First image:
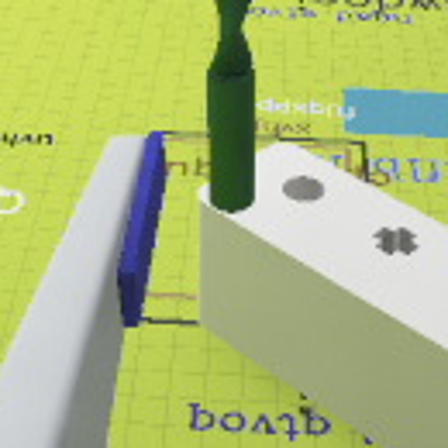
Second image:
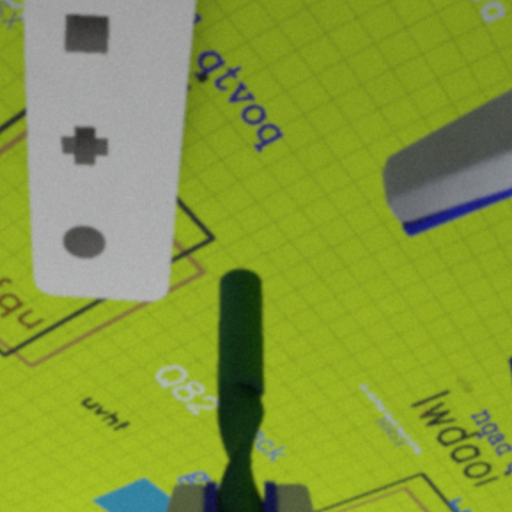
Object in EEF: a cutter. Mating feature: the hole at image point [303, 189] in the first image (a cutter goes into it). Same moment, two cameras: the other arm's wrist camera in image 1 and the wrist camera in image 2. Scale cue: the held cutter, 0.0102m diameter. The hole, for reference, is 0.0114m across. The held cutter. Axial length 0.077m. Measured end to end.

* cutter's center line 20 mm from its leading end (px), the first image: (231,127)
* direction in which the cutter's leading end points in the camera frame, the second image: [0.00, -0.84, 0.54]
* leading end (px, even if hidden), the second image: (240,280)
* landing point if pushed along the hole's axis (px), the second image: (240,221)
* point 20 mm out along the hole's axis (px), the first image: (308,125)
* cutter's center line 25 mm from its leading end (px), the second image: (240,360)
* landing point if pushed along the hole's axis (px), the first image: (229,278)
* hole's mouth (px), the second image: (84,242)
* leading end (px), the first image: (231,202)
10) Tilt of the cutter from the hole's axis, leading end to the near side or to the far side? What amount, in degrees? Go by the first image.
1 deg to the near side
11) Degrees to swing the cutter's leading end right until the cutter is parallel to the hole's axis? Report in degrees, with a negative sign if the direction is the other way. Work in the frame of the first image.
-2
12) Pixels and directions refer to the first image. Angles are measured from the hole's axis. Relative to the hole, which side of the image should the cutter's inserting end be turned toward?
Left
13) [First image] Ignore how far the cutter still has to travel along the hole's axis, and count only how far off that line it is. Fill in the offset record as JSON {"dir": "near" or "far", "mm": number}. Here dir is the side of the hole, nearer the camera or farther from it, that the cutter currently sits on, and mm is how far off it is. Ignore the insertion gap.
{"dir": "near", "mm": 37.6}
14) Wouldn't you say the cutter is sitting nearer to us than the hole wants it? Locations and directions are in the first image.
Yes
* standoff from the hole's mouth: 22.9 mm
